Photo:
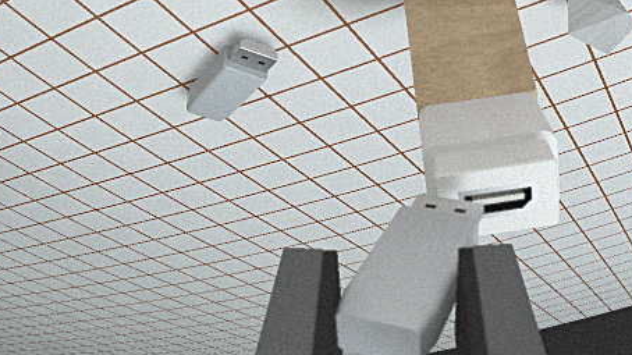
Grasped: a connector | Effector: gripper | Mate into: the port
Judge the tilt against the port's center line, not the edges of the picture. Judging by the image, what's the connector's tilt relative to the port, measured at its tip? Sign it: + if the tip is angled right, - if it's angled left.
20°

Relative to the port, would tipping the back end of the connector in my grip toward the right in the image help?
Yes

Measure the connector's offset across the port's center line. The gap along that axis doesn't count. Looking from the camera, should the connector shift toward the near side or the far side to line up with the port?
Far side

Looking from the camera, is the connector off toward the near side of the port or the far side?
Near side

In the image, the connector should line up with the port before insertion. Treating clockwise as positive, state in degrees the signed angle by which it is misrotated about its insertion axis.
+7°

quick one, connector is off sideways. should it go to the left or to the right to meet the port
to the right
